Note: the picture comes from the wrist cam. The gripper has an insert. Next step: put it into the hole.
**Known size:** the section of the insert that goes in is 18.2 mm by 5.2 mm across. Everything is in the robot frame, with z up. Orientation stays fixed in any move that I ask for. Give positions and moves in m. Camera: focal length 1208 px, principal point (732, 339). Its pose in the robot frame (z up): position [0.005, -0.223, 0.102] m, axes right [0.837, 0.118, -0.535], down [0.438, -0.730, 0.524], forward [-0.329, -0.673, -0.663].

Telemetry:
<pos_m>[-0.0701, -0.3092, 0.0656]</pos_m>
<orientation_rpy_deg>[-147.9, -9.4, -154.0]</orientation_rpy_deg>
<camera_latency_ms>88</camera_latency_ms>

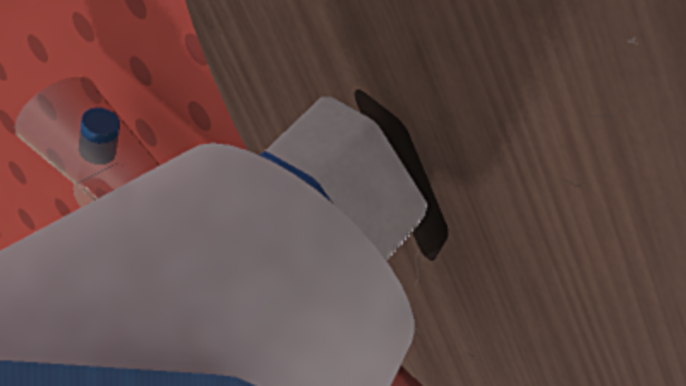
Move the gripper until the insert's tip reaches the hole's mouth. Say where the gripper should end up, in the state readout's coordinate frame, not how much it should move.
[-0.0690, -0.3114, 0.0638]
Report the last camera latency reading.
88 ms
